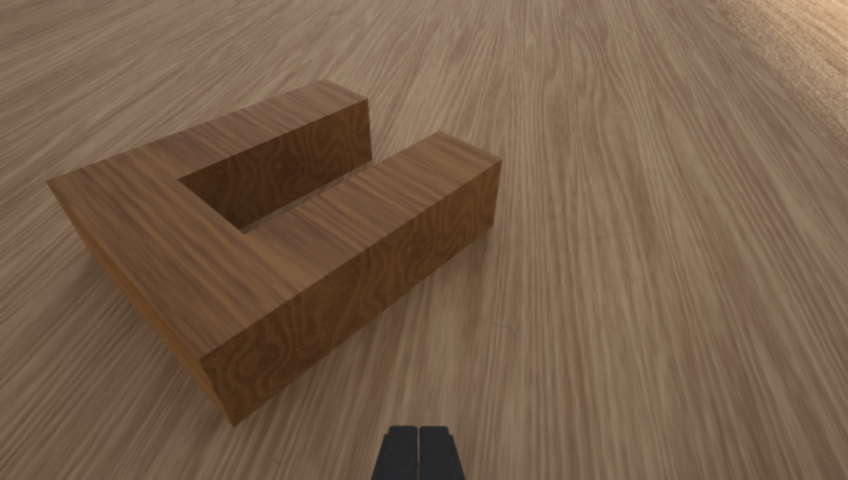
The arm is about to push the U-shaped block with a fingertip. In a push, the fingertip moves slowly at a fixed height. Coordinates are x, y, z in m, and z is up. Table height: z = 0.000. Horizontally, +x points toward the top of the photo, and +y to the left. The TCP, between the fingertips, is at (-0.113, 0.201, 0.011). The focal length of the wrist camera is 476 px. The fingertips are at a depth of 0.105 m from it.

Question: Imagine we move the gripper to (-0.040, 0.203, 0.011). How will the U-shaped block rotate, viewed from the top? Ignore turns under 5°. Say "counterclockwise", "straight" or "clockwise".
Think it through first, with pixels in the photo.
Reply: The push goes from (418, 441) to (411, 226).
In the photo, it goes mostly up.
The center of mass is at (276, 213). Projected to the push's height, it's at (278, 221).
The push's line passes right of the center of mass.
Pushing up, right of the center of mass, turns it counterclockwise.
Answer: counterclockwise
